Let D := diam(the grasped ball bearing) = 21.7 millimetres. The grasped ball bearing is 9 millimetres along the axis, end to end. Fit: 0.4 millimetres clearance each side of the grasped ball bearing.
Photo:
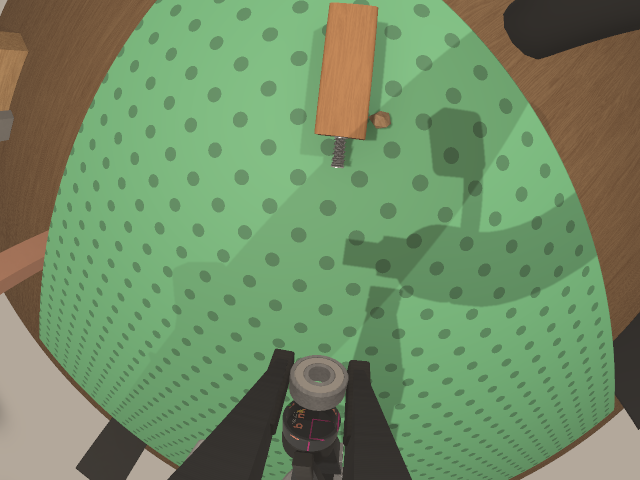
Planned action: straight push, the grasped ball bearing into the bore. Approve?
Yes. It's lined up and straight, so push it straight in.
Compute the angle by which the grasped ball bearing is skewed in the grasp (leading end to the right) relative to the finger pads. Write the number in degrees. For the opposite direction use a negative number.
0
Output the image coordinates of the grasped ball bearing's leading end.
(317, 388)
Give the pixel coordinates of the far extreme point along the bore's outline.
(315, 398)
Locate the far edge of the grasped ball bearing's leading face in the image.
(320, 369)
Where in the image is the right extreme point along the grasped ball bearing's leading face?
(344, 392)
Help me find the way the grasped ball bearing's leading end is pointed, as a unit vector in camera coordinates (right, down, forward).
[-0.10, 0.93, 0.34]
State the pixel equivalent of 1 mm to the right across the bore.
2.3
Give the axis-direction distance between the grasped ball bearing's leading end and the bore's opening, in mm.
21
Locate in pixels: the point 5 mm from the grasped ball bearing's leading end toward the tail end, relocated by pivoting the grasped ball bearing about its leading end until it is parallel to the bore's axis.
(318, 380)
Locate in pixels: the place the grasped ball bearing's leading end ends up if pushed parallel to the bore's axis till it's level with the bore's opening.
(312, 417)
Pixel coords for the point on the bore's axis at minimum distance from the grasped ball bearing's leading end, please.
(316, 388)
